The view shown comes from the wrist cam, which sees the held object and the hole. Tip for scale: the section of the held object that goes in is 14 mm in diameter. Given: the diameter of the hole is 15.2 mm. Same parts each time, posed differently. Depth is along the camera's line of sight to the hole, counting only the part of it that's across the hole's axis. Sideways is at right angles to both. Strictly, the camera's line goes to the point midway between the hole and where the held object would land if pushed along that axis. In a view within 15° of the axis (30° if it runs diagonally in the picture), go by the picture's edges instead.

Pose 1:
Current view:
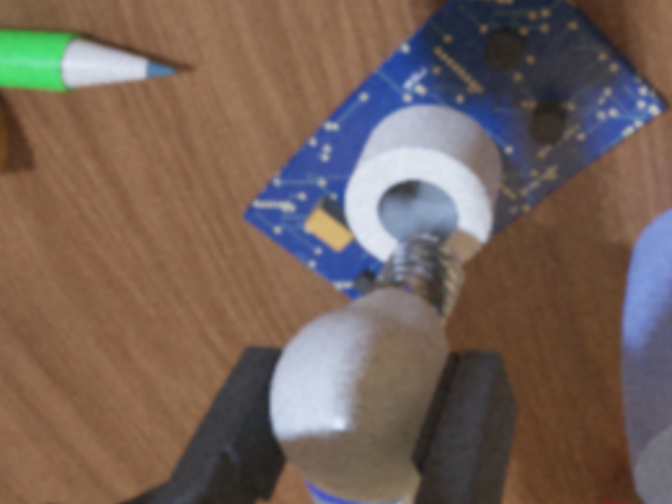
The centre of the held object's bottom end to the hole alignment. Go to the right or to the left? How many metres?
Left, 0.0041 m
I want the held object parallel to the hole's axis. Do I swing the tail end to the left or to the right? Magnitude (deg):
Right, 8°
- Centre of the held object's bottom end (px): [428, 264]
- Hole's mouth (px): [417, 214]

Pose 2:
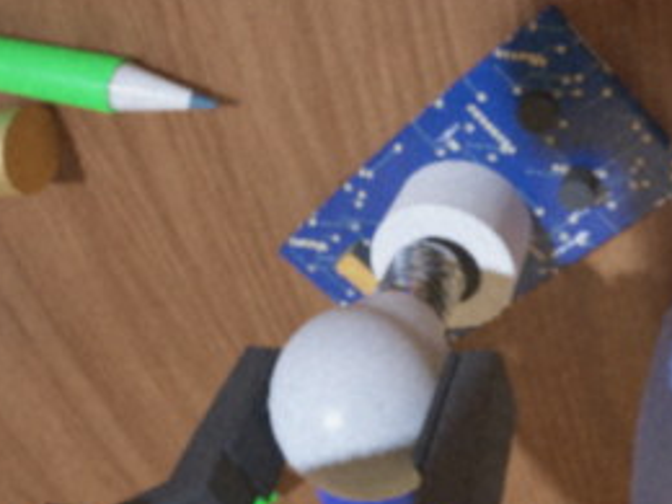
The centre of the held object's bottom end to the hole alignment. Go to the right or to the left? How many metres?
Right, 0.0020 m
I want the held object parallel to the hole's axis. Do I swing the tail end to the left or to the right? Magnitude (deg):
Right, 1°
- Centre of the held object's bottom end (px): [428, 272]
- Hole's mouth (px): [441, 270]

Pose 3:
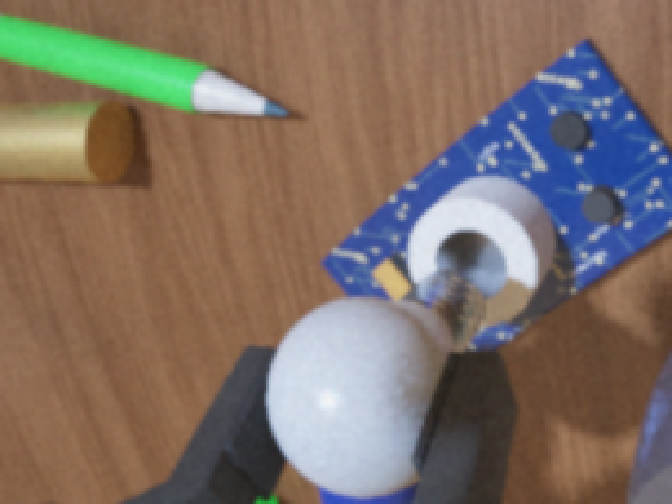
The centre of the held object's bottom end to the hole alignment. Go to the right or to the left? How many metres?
Left, 0.0023 m
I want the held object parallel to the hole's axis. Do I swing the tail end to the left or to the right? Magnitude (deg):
Right, 6°
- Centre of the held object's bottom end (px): [452, 303]
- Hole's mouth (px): [470, 265]

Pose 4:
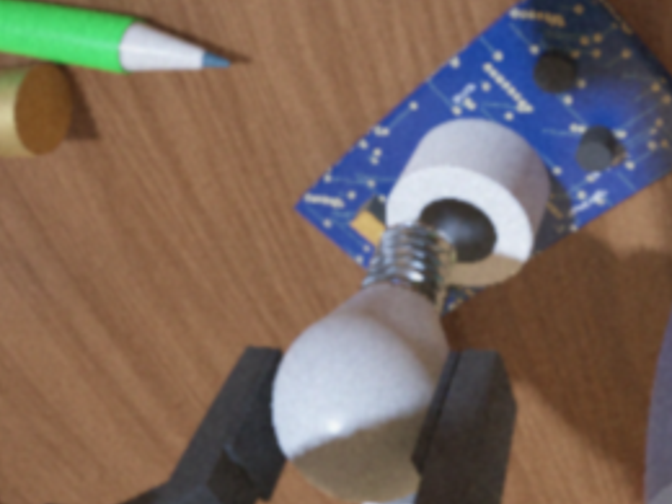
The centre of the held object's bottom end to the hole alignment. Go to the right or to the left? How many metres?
Right, 0.0050 m
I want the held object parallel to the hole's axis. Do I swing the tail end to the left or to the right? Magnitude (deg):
Left, 5°
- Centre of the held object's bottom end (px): [418, 247]
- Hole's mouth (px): [457, 231]

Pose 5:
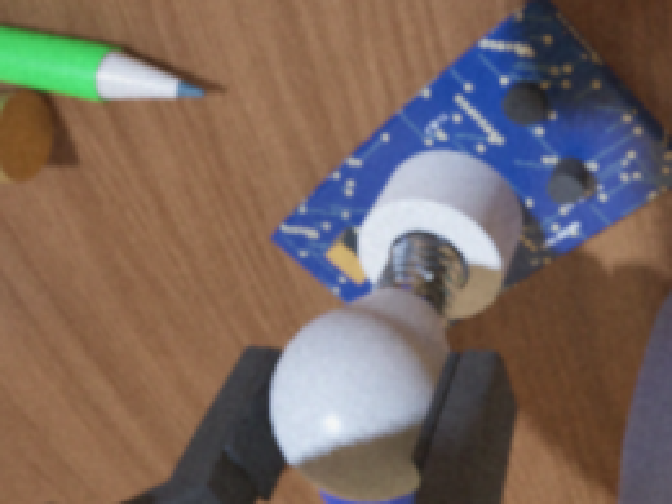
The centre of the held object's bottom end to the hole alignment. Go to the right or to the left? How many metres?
0.0000 m
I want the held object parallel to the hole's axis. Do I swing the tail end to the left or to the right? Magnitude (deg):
0°
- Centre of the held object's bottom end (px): [428, 264]
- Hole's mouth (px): [428, 264]

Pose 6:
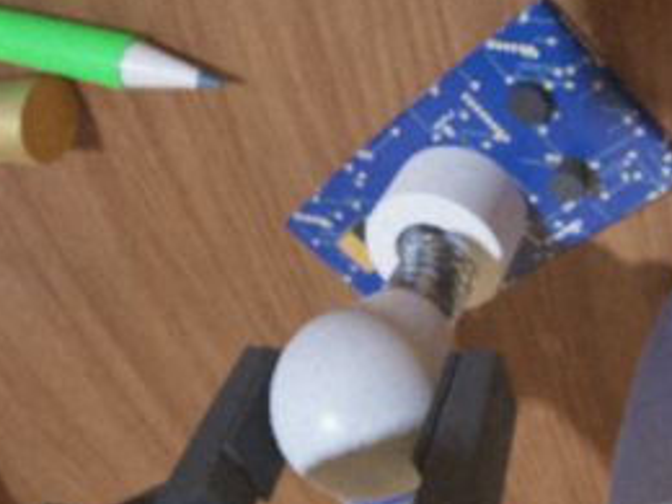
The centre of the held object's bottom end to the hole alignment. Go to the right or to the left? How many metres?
Left, 0.0021 m
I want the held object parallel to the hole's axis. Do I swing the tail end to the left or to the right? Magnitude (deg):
Right, 2°
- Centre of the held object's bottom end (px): [441, 265]
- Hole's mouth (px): [432, 256]

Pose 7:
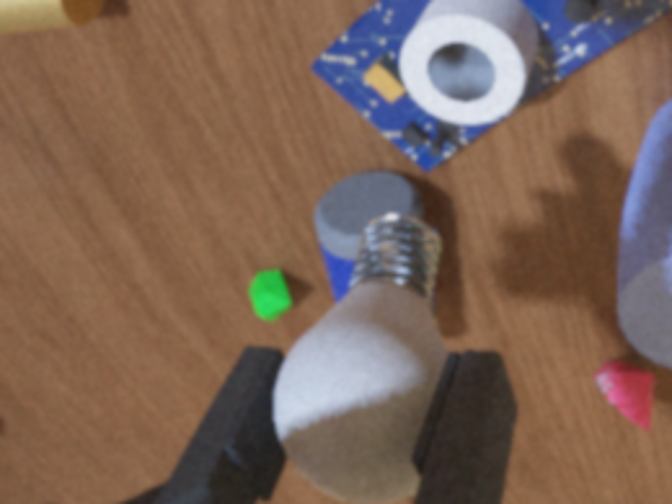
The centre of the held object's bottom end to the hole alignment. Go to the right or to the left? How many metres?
Left, 0.0023 m
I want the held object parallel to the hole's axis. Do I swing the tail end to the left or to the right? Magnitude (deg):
Left, 7°
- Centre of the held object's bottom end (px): [402, 238]
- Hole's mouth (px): [461, 72]

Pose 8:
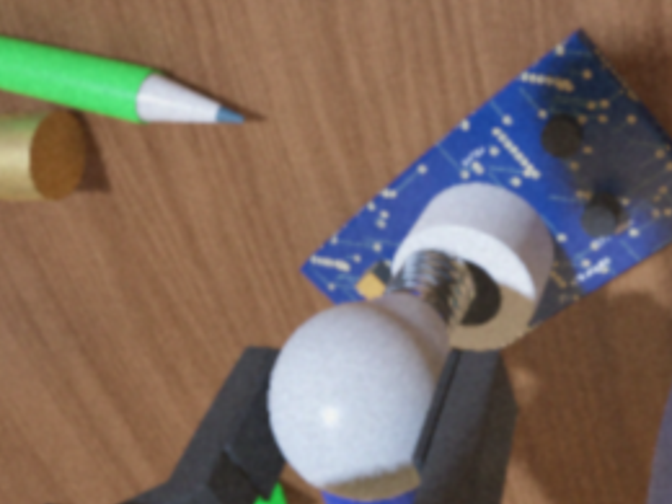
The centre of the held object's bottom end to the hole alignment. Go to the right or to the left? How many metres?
Right, 0.0047 m
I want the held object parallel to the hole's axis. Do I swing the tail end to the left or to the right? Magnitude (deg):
Right, 2°
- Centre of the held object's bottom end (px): [438, 278]
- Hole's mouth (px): [461, 292]
